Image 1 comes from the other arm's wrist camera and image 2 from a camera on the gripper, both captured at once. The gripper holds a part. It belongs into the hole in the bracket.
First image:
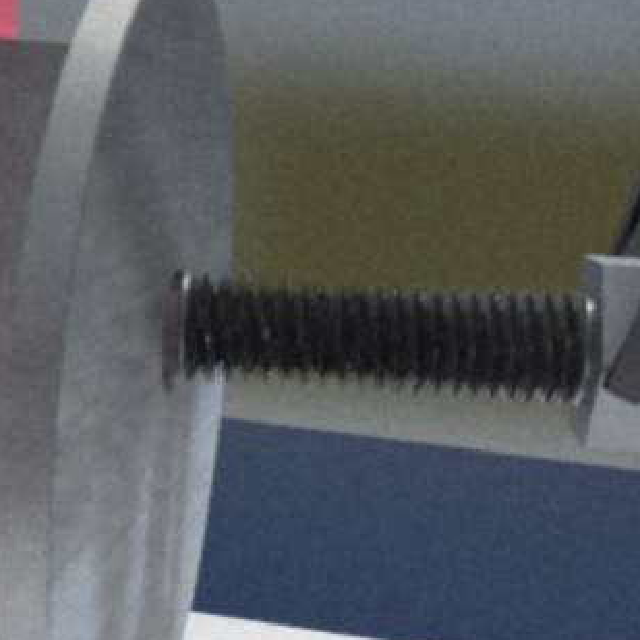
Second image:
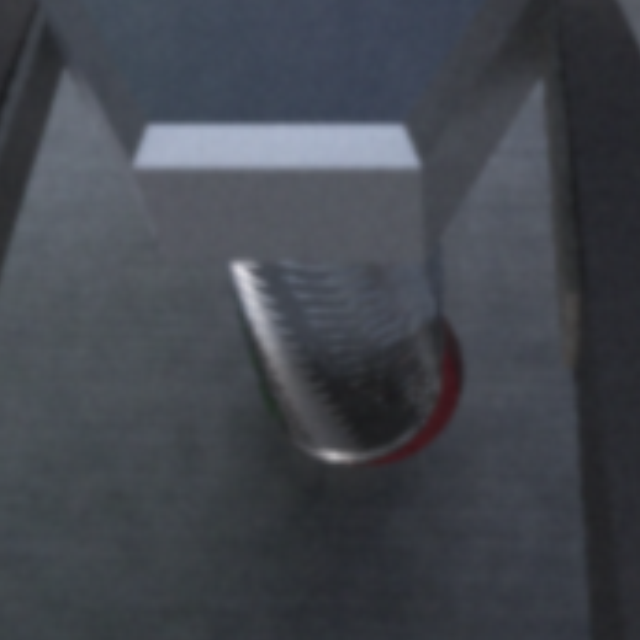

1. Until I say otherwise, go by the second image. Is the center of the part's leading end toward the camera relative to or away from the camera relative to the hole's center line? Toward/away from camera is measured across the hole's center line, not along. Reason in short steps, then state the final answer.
The second image: leading end at (352,375), hole at (366,368)
The first image: leading end at (182,325), hole at (173,332)
Let g be the gap along the axis, d the offset away from the second image's camera, and s the offset to the right in the second image
s ≈ -1.5 mm
In the second image it looks -0.9 mm out along the axis: 0.35 g + 0.94 d + 0.01 s = -0.9
In the first image it looks 1.3 mm out along the axis: 0.98 g + 0.01 d - 0.17 s = 1.3
Solving: g = 1.1 mm, d = -1.3 mm
So: toward
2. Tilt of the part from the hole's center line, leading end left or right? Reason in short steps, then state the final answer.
Leading end at (352,375)
50 mm back along its center line: (322,178)
If it were straight, that would be at (381,166)
The difference has a component of 55.7 px left
At about 11.87 px/mm, that's 55.7 / 11.87 = 4.7 mm
Its rear end leans asin(4.7 / 50) = 5° that way, so its leading end points right
So: right
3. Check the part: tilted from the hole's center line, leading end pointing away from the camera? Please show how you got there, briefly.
If it were straight, the part would be seen about 20° from end-on
It's seen about 19° from end-on
Its rear end leans 20 - 19 = 1° toward the camera, so its leading end points away from the camera
So: yes
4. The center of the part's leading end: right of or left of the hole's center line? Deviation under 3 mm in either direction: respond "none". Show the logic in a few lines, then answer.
Leading end at (352,375), hole at (366,368)
Gap along the axis ≈ 1.1 mm
Pushed straight in, it lands at (351,378)
Its miss has a component of 13.3 px left
Scale that way ≈ 9.18 px/mm
Offset = 13.3 / 9.18 = 1.4 mm
So: none
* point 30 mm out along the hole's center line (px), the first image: (348,350)
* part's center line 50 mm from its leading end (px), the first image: (472,342)
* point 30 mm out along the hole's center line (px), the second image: (384,256)
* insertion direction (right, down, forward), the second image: [-0.10, 0.56, 0.82]
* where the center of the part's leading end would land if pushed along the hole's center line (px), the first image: (176,324)
